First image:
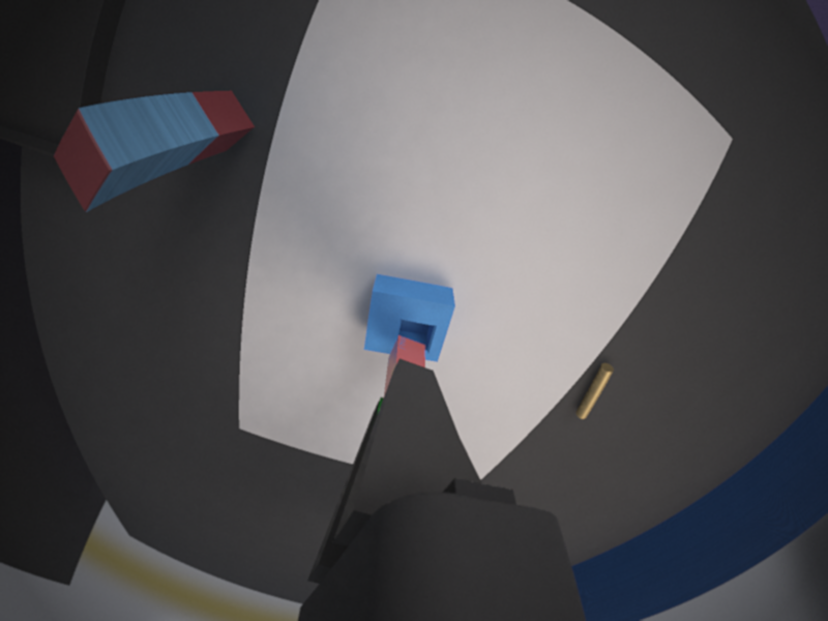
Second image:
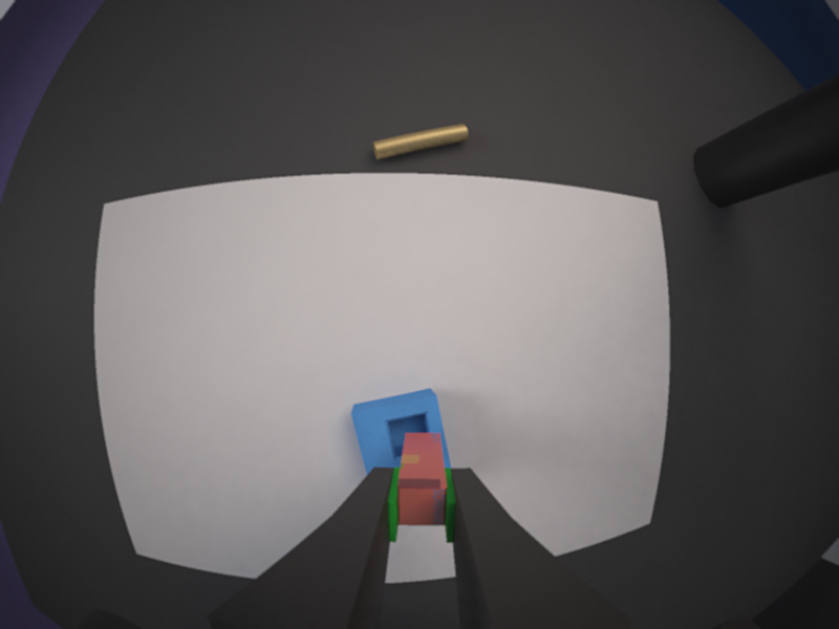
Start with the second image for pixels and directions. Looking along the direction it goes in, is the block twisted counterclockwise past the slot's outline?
No.
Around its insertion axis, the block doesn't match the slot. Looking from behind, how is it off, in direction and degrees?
Clockwise by 12°
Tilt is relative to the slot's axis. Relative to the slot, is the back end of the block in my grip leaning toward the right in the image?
No
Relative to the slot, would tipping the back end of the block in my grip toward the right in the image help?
Yes
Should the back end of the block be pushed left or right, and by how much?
Right, 8°
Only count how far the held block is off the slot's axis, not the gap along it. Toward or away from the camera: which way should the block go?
Toward the camera
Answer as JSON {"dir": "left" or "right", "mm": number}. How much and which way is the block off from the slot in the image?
{"dir": "right", "mm": 3.0}
